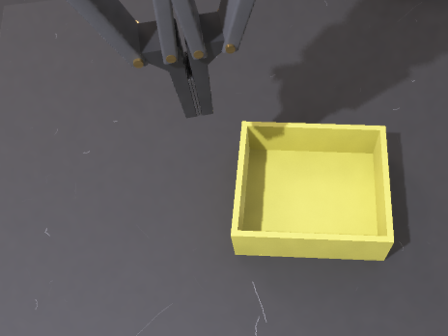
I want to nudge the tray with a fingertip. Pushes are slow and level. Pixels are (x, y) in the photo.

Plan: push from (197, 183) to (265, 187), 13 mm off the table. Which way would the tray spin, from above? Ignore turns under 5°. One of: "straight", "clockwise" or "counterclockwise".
straight
